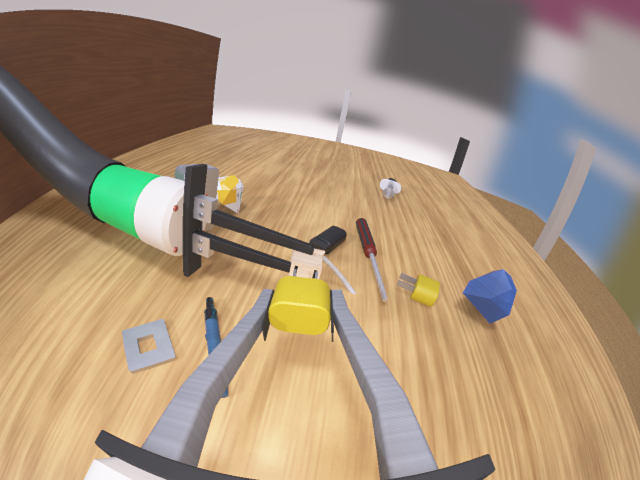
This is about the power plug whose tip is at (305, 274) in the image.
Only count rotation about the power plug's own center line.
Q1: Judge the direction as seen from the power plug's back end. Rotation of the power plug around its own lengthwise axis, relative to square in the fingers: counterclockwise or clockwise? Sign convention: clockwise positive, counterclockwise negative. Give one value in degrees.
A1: 6
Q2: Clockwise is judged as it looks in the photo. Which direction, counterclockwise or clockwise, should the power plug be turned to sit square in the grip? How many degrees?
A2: counterclockwise, 6°
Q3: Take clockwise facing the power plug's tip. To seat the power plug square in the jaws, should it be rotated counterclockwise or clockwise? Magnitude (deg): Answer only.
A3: clockwise, 6°
